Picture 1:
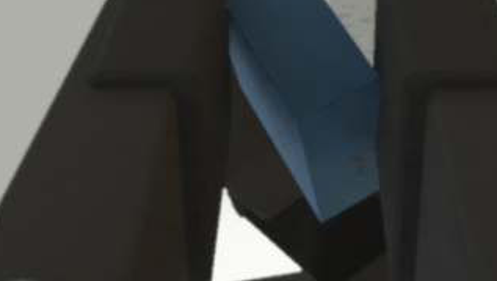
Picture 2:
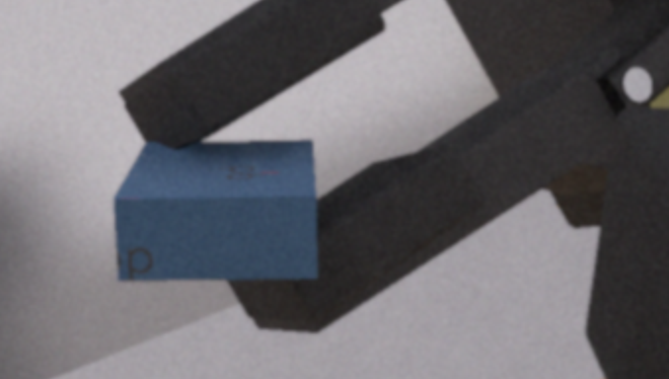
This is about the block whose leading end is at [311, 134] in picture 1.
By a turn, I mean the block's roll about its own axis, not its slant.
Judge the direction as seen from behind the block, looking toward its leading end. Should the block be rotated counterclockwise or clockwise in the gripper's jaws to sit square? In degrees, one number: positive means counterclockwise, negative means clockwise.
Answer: -28.9
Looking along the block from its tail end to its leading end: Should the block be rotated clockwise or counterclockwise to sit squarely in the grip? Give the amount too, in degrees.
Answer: 28.9° clockwise
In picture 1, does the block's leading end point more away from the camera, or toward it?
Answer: away
